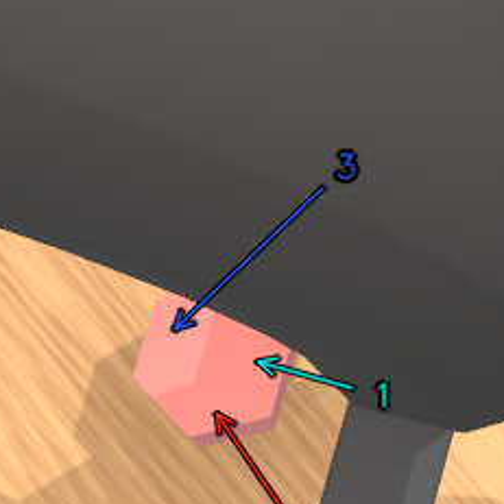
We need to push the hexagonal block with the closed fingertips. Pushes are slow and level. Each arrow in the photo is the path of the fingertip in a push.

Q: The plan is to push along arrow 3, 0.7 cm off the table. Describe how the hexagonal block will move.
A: It slides, and turns counterclockwise by about 40° (seen from above).
